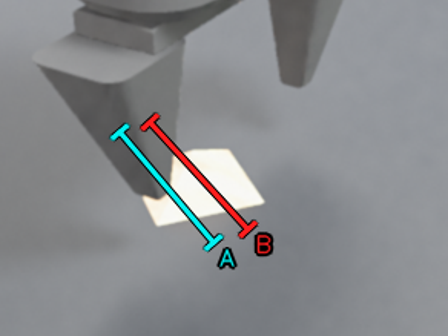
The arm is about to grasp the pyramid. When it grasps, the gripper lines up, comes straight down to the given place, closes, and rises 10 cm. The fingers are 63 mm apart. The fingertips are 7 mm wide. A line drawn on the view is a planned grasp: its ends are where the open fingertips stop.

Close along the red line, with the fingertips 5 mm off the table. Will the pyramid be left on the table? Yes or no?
Yes
